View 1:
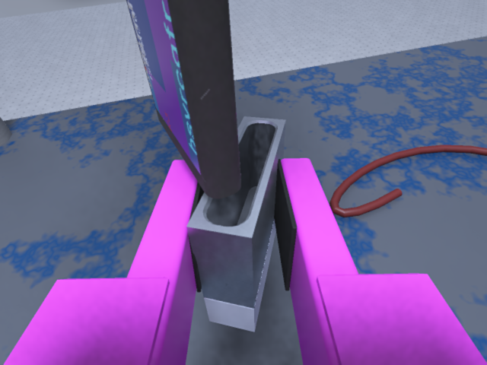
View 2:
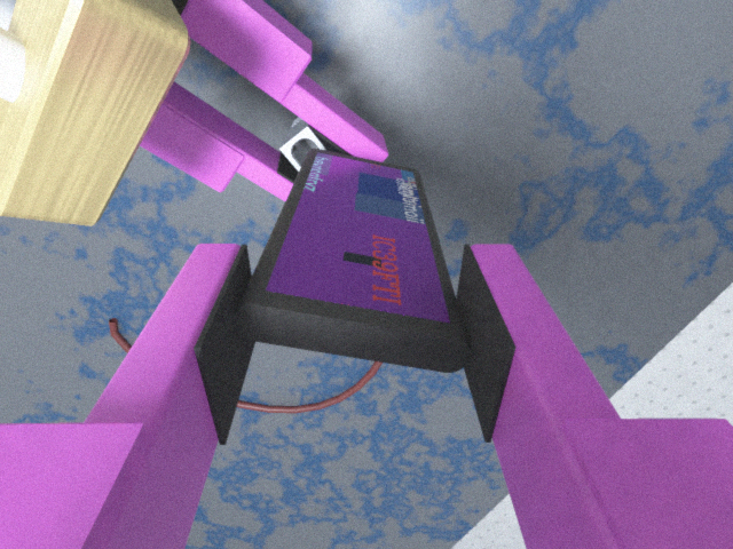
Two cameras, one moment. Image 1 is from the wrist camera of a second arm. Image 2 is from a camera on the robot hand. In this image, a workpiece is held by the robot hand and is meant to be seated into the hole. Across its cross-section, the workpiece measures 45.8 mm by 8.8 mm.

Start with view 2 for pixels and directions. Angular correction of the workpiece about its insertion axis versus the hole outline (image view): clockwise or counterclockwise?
clockwise
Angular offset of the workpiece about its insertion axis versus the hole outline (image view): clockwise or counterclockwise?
counterclockwise
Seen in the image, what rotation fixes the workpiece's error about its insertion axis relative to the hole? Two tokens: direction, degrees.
clockwise 42
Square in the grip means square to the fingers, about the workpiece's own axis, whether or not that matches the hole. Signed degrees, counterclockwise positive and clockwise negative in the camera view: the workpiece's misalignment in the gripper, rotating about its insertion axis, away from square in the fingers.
-11°
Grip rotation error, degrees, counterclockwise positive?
-11°
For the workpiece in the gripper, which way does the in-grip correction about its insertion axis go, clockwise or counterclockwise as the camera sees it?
counterclockwise
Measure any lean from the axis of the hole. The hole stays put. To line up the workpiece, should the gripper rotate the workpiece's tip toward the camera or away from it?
Rotate the tip 2° toward the camera.
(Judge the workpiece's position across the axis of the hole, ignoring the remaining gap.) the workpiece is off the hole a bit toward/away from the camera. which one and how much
toward, 10.2 mm
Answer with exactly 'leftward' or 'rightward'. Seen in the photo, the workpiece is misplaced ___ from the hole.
rightward
